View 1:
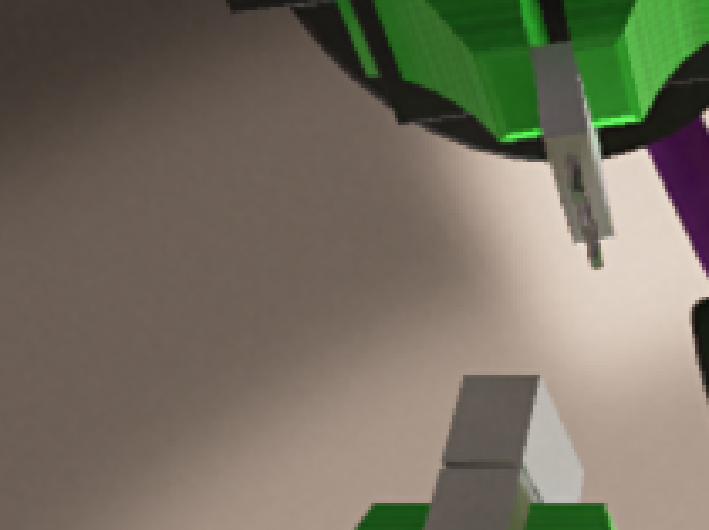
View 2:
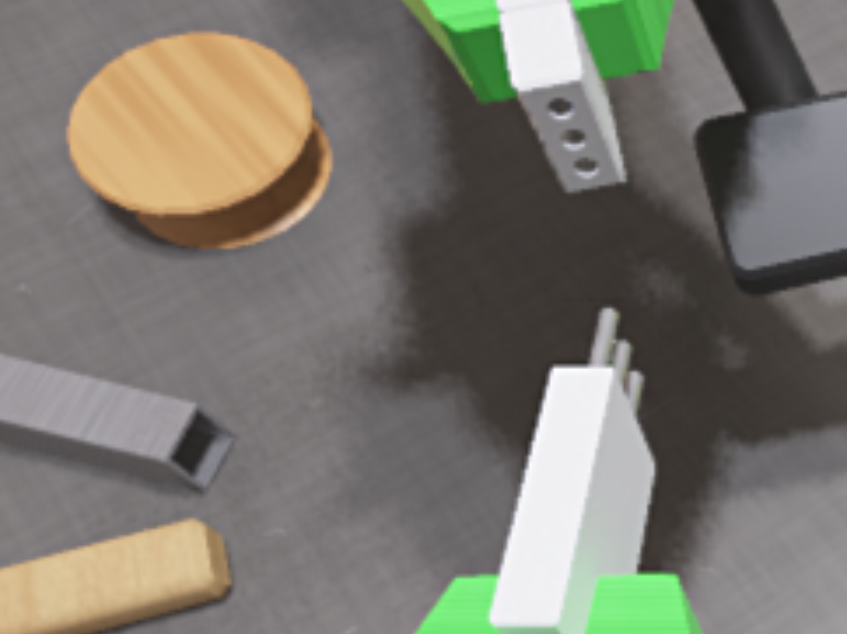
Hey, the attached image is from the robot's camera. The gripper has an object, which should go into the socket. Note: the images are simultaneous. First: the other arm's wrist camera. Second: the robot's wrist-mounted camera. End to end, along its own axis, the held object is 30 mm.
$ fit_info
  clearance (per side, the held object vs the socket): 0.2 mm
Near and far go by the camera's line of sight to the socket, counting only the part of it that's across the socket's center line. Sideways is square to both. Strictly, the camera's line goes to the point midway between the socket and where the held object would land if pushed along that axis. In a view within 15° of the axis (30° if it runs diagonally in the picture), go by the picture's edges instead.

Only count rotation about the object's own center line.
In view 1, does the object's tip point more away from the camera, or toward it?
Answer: toward

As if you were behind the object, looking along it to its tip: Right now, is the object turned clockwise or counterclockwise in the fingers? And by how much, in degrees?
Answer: 0°
